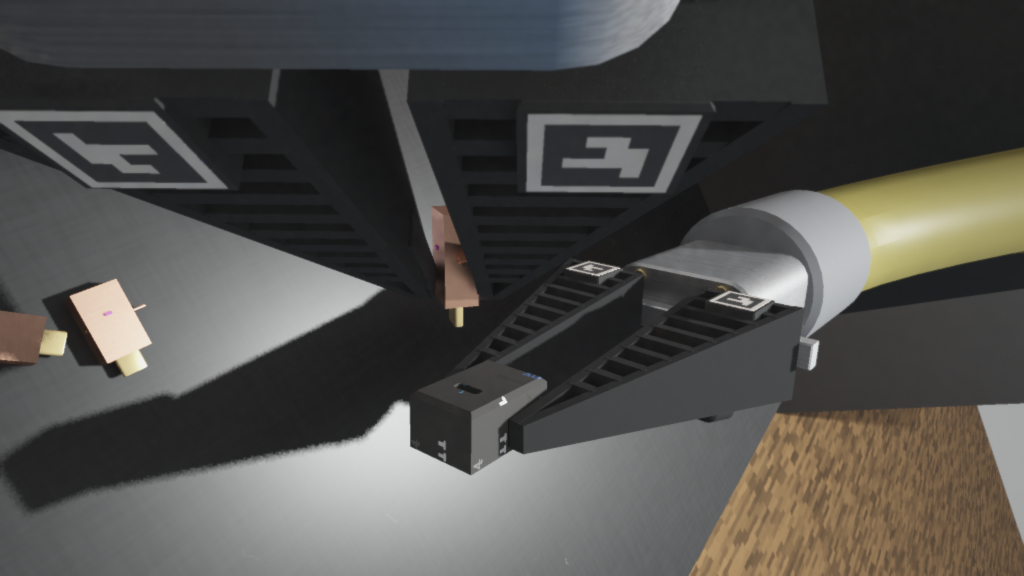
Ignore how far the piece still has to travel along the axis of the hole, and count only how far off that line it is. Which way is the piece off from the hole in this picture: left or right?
left
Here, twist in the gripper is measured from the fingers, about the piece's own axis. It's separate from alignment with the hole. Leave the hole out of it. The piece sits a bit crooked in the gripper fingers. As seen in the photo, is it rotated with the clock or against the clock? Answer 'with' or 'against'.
against
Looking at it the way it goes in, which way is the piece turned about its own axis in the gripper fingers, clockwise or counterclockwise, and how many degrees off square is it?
20.0° counterclockwise
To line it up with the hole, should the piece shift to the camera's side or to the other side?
the other side
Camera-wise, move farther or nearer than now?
Farther
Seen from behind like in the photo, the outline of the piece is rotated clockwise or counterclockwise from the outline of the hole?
clockwise
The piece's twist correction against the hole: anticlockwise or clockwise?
The twist correction is anticlockwise.
